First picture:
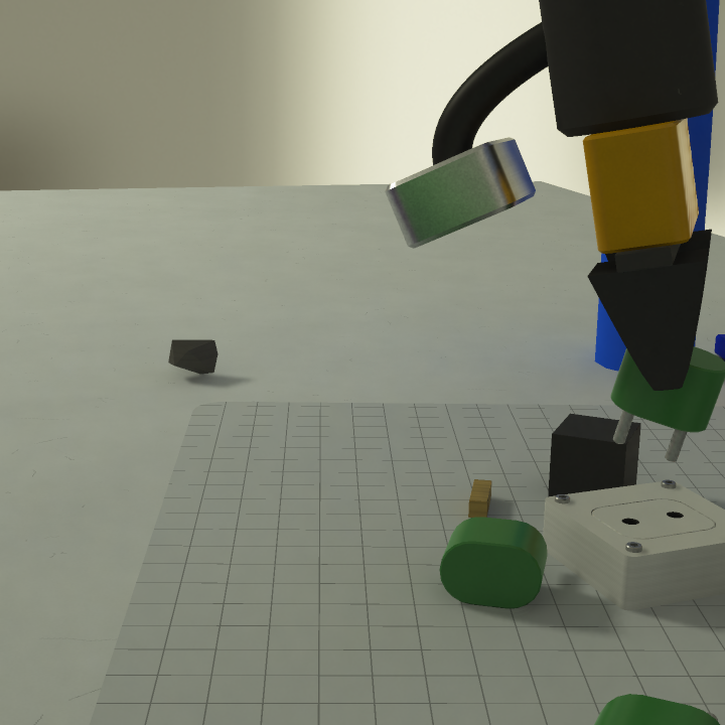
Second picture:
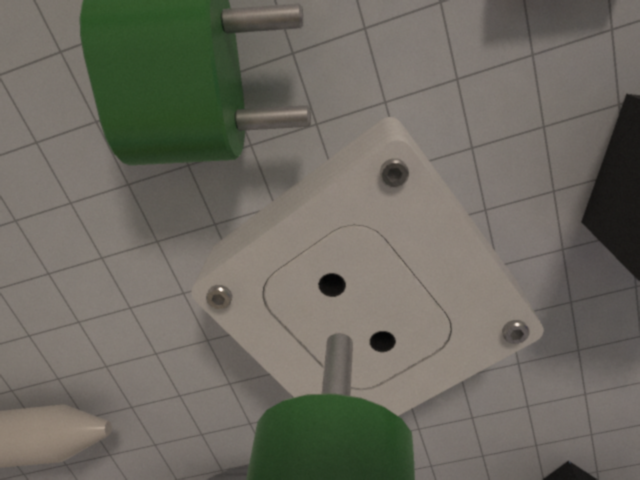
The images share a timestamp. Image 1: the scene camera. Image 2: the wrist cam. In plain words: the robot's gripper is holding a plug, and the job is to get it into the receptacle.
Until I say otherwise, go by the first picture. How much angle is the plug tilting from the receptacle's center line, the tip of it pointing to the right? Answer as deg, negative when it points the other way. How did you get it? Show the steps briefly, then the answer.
Tip at [644, 450]
20 mm back along its center line: [662, 400]
If it were straight, that would be at [648, 396]
The difference has a component of 13.8 px to the right
At about 2.93 px/mm, that's 13.8 / 2.93 = 4.7 mm
Its rear end leans asin(4.7 / 20) = 14° that way, so its tip points to the left
So: -14
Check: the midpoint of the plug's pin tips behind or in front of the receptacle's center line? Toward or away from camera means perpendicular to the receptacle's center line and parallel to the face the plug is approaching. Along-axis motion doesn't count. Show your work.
The first picture: tip at [644, 450], receptacle at [652, 518]
The second picture: tip at [339, 374], receptacle at [357, 314]
Let g be the gap along the axis, d the offset away from the first picture's camera, and s the offset to the right in the first picture
s ≈ -4.9 mm
In the first picture it looks 23.3 mm out along the axis: 0.93 g + 0.36 d = 23.3
In the second picture it looks -3.7 mm across the axis (right is positive): 1.0 d - 0.02 s = -3.7
Solving: g = 26.5 mm, d = -3.8 mm
So: In front
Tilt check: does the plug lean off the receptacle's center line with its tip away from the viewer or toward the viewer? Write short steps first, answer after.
If it were straight, the plug would be seen about 72° from end-on
It's seen about 69° from end-on
Its rear end leans 72 - 69 = 3° toward the viewer, so its tip points away from the viewer
So: Away
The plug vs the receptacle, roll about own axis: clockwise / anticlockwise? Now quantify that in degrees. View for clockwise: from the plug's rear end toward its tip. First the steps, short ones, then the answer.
Across its tip, its midline runs from [612, 440] to [676, 461]
Matched to the receptacle, that would run from [617, 449] to [670, 452]
So it's rolled about 38° clockwise
So: Clockwise, 38°
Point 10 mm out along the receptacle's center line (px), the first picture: [655, 492]
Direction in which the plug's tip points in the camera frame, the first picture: [-0.23, 0.90, 0.36]
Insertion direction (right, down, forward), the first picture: [-0.02, 0.97, 0.26]
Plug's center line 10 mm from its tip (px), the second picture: [336, 425]
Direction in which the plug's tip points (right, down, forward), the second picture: [0.09, -0.64, 0.77]
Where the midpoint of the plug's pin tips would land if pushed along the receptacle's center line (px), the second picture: [340, 295]
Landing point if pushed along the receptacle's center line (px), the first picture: [638, 520]
